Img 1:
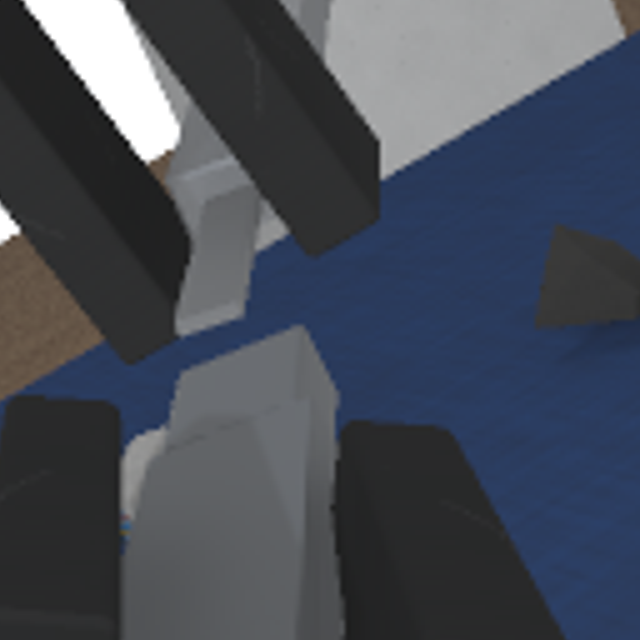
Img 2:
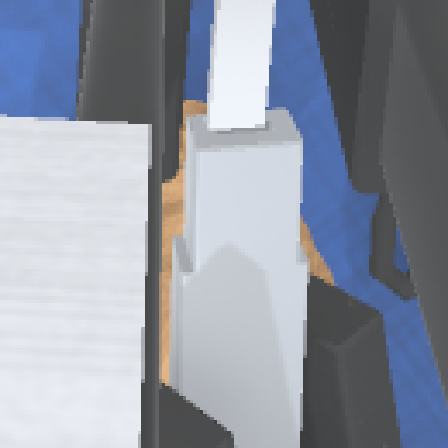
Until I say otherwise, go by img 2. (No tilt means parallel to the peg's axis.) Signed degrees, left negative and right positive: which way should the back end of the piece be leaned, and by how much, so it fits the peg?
-2°

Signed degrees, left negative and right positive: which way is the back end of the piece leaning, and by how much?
+2°

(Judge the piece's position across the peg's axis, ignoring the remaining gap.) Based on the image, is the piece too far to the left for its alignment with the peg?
No

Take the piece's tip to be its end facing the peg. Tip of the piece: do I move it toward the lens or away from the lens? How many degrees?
Toward the lens, 2°

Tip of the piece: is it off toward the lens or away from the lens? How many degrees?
Away from the lens, 2°

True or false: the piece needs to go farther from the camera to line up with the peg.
False

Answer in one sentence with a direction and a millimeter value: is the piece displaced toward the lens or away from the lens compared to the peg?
It is displaced 6.0 mm away from the lens.
